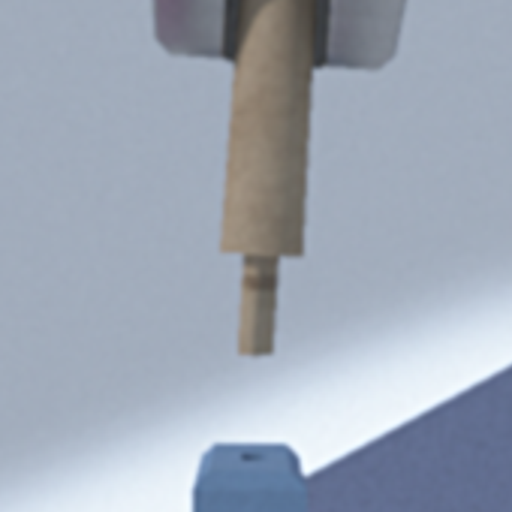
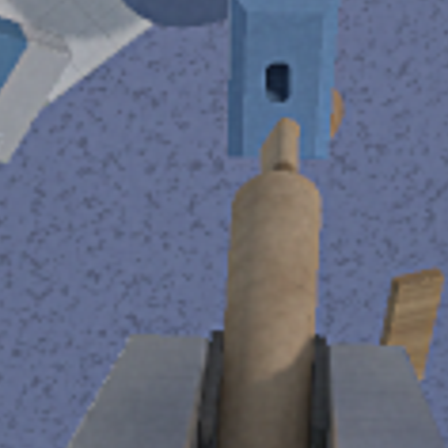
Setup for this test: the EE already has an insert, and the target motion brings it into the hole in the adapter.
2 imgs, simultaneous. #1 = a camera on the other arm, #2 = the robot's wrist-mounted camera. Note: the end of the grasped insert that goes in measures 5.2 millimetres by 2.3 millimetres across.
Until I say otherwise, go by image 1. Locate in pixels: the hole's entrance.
[254, 456]
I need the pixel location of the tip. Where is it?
[255, 354]
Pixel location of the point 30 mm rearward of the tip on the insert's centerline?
[275, 46]
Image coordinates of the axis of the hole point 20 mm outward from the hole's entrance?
[254, 259]
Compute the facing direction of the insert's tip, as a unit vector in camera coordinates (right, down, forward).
[-0.07, 0.99, 0.12]
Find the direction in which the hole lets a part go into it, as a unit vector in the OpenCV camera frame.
[-0.01, 0.99, 0.12]
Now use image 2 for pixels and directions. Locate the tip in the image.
[280, 136]
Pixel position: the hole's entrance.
[278, 82]
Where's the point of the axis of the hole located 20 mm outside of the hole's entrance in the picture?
[282, 218]
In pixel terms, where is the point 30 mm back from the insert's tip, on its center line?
[266, 373]
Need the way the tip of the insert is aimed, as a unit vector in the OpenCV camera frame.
[0.00, -0.61, 0.79]
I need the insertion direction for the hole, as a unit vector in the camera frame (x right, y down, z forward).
[-0.06, -0.61, 0.79]
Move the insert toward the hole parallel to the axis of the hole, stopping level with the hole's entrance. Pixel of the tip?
[277, 67]
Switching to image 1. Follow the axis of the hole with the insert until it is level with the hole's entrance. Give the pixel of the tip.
[255, 459]
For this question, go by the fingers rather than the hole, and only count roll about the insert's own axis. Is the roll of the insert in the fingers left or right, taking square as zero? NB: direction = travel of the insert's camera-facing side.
left
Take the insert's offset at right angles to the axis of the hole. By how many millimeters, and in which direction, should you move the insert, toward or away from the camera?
2 mm away from the camera
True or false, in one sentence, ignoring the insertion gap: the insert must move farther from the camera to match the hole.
True, it must move farther from the camera.
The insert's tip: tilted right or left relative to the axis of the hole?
left
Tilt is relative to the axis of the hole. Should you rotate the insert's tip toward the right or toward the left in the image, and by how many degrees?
Toward the right, 3.5°
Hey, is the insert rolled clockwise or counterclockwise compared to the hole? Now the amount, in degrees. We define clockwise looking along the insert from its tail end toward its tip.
clockwise, 24.4°
